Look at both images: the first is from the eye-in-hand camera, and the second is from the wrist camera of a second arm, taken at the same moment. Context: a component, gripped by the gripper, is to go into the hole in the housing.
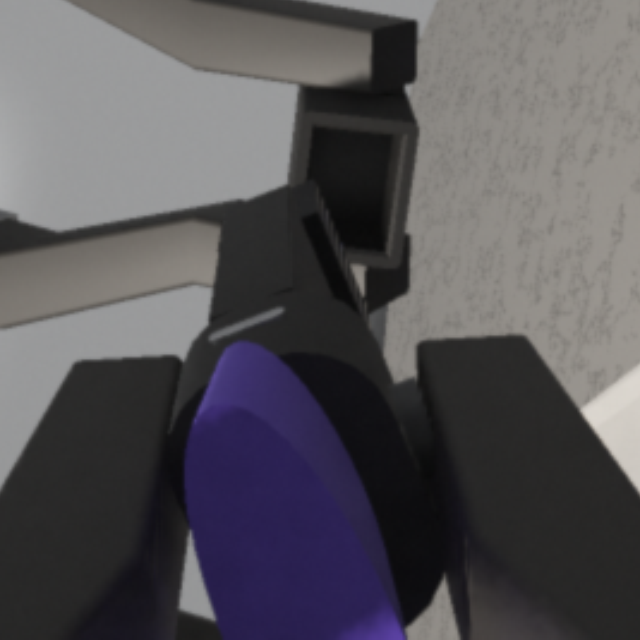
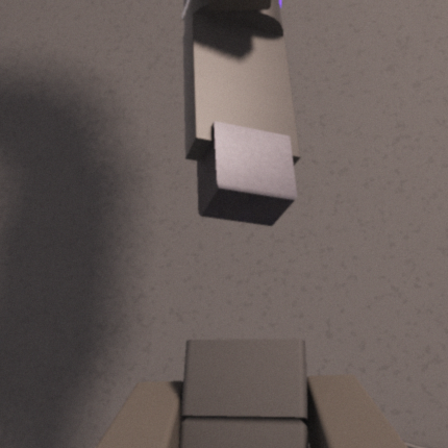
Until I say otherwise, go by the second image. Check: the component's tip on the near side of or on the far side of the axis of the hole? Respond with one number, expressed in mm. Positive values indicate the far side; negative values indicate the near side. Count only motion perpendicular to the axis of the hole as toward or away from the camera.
-7.4
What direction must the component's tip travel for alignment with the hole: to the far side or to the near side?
Far side
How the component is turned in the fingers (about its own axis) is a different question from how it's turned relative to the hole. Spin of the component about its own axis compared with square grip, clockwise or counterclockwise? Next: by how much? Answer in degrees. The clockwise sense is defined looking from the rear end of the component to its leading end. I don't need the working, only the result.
Counterclockwise, 18°
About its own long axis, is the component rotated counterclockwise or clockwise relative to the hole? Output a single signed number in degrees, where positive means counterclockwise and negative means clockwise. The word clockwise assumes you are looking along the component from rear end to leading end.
29
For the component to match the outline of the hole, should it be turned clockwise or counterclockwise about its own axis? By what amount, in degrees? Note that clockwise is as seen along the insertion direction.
Clockwise, 29°
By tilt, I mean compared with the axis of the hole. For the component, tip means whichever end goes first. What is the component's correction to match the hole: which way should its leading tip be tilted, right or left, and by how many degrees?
Left, 5 degrees
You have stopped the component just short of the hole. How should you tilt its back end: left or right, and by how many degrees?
Right, 5°
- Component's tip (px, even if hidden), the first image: (295, 258)
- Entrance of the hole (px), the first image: (351, 191)
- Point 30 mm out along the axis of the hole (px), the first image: (365, 285)
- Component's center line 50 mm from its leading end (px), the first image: (304, 467)
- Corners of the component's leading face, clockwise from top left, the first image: (227, 215), (313, 180), (363, 301), (278, 334)
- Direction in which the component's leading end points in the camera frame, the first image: [0.03, -0.15, 0.99]
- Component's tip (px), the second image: (247, 208)
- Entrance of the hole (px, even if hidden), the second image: (249, 352)
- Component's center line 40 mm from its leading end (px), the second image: (235, 49)
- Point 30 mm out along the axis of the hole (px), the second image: (252, 205)
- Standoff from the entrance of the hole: 24.9 mm
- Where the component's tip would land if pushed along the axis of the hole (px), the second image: (243, 339)
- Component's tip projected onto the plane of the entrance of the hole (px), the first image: (294, 184)
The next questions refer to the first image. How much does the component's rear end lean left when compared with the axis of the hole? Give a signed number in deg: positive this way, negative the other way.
-1
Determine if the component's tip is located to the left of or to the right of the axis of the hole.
Left
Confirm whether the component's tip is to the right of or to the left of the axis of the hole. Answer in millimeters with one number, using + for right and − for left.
-7.3
